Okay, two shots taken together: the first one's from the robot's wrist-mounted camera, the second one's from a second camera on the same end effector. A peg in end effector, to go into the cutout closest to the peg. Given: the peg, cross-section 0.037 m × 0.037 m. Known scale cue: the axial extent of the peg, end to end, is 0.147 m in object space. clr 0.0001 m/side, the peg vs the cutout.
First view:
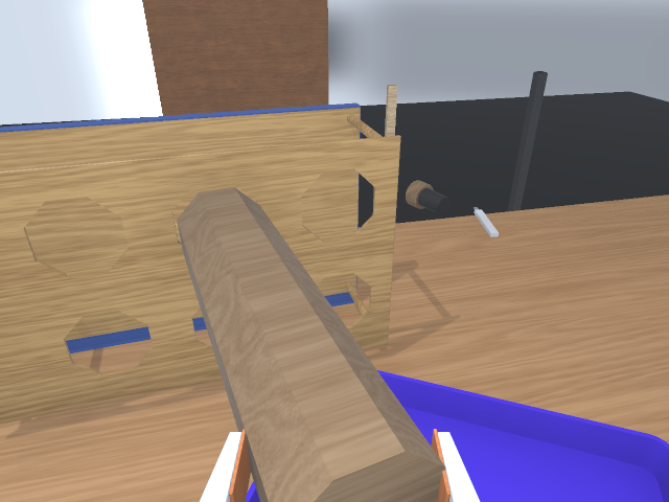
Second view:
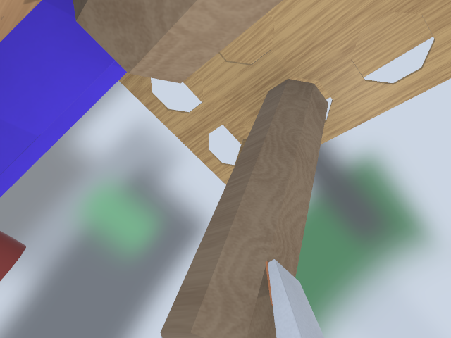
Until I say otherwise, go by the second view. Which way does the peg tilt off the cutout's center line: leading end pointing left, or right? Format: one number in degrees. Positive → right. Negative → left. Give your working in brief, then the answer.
Leading end at [295, 107]
50 mm back along its center line: [279, 159]
If it were straight, that would be at [289, 155]
The difference has a component of 9.6 px left
At about 1.96 px/mm, that's 9.6 / 1.96 = 4.9 mm
Its rear end leans asin(4.9 / 50) = 6° that way, so its leading end points right
=> 6

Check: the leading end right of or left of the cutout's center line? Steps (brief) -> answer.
Leading end at [295, 107], cutout at [299, 106]
Gap along the axis ≈ 2.5 mm
Pushed straight in, it lands at [295, 105]
Its miss has a component of 3.7 px left
Scale that way ≈ 1.61 px/mm
Offset = 3.7 / 1.61 = 2.3 mm
=> Left

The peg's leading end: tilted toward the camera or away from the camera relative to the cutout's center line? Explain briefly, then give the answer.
If it were straight, the peg would be seen about 29° from end-on
It's seen about 34° from end-on
Its rear end leans 34 - 29 = 5° away from the camera, so its leading end points toward the camera
=> Toward
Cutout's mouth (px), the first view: [217, 221]
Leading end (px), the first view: [221, 227]
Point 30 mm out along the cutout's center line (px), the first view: [222, 253]
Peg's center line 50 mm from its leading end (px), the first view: [249, 283]
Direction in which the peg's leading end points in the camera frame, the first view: [-0.40, -0.45, 0.80]
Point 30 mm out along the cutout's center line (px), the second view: [296, 132]
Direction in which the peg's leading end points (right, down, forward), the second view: [0.31, -0.67, 0.68]
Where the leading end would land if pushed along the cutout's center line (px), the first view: [221, 225]

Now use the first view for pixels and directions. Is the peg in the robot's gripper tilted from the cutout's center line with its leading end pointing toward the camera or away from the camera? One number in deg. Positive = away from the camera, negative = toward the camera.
-1

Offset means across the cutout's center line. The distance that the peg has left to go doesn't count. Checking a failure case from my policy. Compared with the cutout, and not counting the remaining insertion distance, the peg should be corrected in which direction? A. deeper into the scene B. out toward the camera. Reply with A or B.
B

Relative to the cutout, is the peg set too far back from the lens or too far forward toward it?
Too far back from the lens, 1.9 mm.
